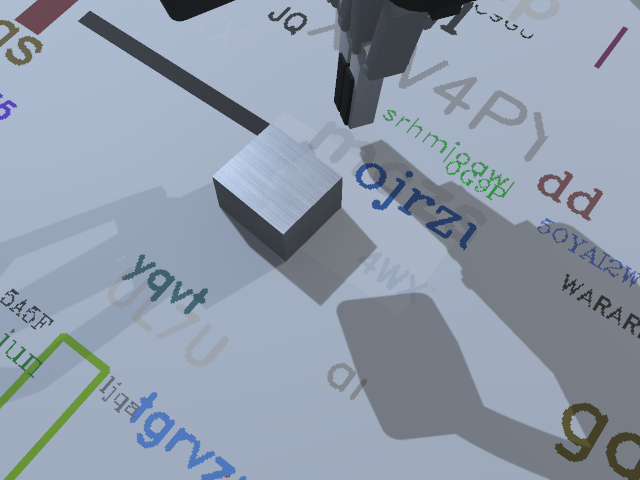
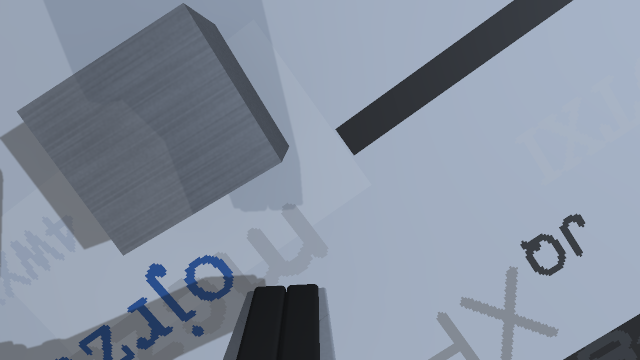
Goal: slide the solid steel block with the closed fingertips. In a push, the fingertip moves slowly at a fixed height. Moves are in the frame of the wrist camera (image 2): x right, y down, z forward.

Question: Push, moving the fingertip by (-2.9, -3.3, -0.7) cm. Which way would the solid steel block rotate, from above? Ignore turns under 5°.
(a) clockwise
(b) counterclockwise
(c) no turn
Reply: a

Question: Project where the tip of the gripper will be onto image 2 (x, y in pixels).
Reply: (170, 186)
